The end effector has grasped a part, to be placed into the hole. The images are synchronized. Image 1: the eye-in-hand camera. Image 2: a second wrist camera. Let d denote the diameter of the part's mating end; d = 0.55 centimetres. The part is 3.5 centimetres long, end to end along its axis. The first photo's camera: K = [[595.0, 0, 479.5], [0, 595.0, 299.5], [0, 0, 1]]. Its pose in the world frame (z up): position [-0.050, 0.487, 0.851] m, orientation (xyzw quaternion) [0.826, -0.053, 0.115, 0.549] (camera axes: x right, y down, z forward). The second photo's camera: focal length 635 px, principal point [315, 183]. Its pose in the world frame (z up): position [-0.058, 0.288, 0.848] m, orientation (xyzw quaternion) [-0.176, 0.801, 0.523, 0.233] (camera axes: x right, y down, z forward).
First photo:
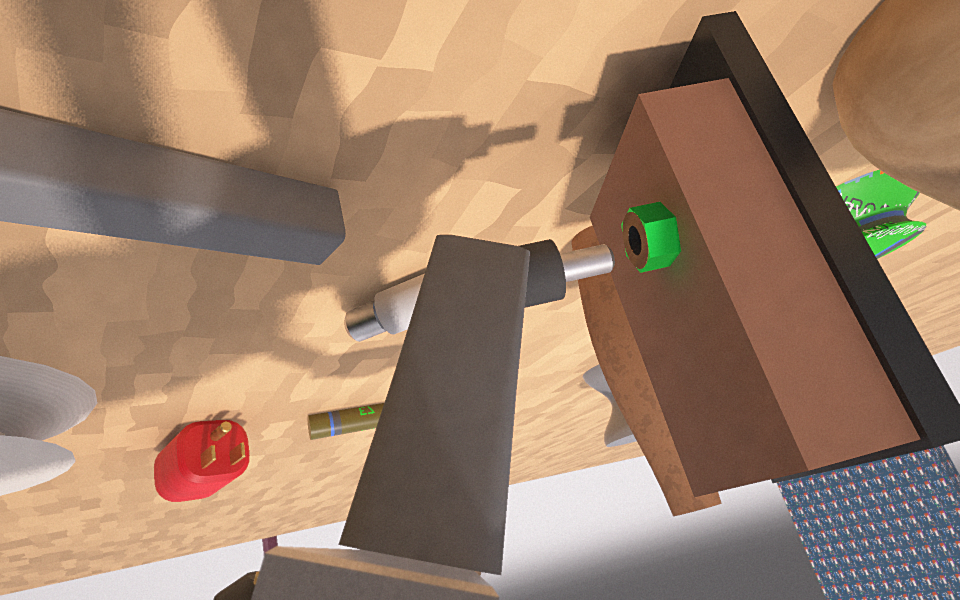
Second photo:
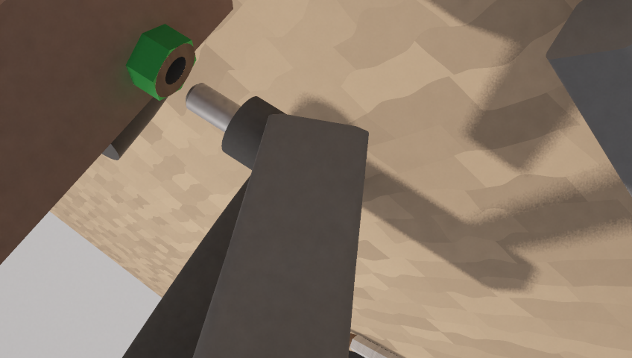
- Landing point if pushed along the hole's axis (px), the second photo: [167, 78]
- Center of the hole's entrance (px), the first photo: [634, 240]
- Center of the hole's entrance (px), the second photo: [175, 70]

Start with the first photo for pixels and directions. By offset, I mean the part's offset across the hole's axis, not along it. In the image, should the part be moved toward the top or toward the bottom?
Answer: Top
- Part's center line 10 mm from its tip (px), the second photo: [237, 121]
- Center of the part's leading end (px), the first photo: [610, 257]
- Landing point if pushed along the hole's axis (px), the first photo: [638, 251]
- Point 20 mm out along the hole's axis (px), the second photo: [264, 125]
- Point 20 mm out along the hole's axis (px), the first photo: [535, 261]
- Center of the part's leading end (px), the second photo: [192, 93]
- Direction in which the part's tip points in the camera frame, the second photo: [-0.83, -0.52, 0.19]

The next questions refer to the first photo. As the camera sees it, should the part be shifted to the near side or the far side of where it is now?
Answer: the far side

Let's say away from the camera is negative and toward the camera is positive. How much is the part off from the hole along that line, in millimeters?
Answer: +1 mm
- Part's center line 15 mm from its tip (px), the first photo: [535, 273]

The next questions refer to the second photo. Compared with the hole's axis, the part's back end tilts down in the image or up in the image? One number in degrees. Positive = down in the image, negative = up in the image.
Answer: 0

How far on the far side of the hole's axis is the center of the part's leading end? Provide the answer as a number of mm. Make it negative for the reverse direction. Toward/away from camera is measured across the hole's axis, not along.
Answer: -1

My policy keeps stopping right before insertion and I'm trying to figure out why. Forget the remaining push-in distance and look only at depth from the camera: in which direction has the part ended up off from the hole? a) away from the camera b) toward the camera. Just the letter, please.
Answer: b

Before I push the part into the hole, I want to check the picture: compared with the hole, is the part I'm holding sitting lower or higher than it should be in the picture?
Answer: lower

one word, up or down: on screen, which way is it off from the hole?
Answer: down

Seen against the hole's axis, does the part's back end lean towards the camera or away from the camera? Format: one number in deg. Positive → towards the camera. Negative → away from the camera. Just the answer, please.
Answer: 0
